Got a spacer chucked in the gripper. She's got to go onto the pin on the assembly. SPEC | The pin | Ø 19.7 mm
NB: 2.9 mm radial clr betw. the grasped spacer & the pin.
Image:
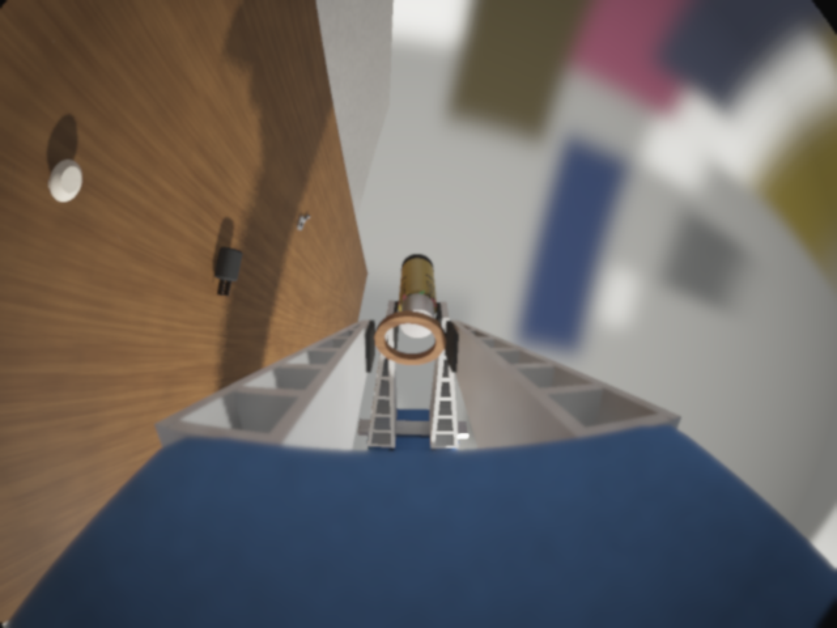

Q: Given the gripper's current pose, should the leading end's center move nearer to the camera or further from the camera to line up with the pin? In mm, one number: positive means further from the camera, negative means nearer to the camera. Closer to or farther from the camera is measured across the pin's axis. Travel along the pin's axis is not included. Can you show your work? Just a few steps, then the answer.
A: Leading end at [410, 336], pin at [417, 324]
Gap along the axis ≈ 22.3 mm
Pushed straight on, it lands at [411, 311]
Its miss has a component of 12.8 px nearer to the camera
Scale that way ≈ 1.46 px/mm
Offset = 12.8 / 1.46 = 8.8 mm
=> 8.8

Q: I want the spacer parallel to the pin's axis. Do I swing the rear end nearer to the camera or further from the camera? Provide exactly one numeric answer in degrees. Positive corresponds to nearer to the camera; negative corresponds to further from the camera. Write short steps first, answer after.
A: Leading end at [410, 336]
10 mm back along its center line: [409, 351]
If it were straight, that would be at [410, 349]
The difference has a component of 2.1 px further from the camera
At about 1.59 px/mm, that's 2.1 / 1.59 = 1.3 mm
Its rear end leans asin(1.3 / 10) = 7° that way, so its leading end points nearer to the camera
=> 7
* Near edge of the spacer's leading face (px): [410, 310]
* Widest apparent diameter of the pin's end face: 34 px
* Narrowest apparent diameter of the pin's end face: 28 px
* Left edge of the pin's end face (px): [400, 324]
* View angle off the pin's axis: 36°
